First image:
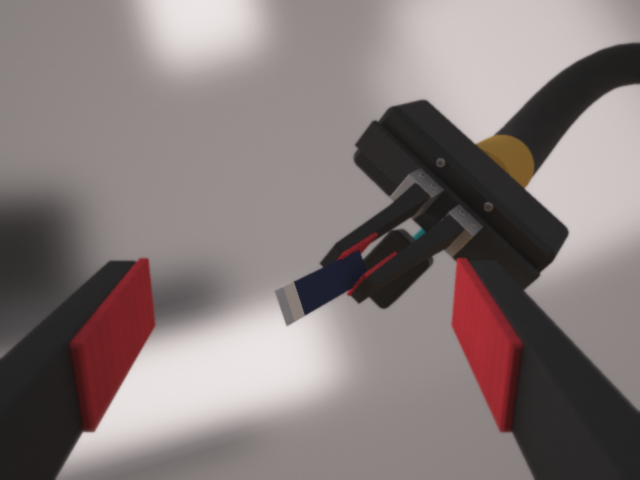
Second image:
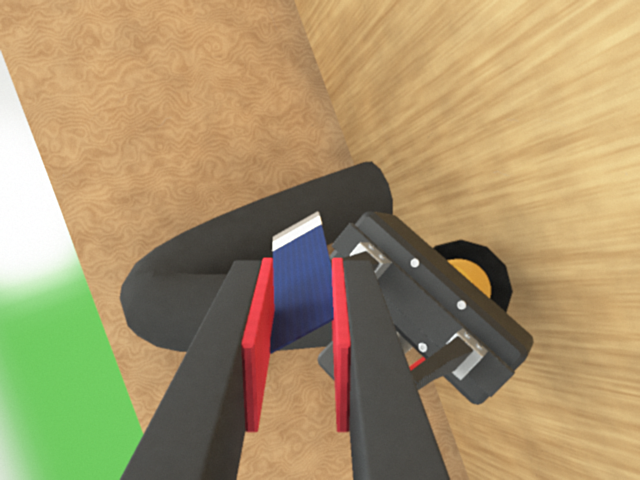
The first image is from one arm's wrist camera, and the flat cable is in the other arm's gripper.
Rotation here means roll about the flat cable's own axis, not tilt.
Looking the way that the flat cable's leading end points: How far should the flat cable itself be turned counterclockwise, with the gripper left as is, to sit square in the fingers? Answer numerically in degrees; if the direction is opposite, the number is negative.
-30
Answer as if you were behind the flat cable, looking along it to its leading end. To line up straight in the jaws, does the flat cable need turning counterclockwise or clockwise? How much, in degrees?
clockwise, 30°
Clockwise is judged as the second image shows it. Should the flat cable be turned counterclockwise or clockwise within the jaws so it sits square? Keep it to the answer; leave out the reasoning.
clockwise
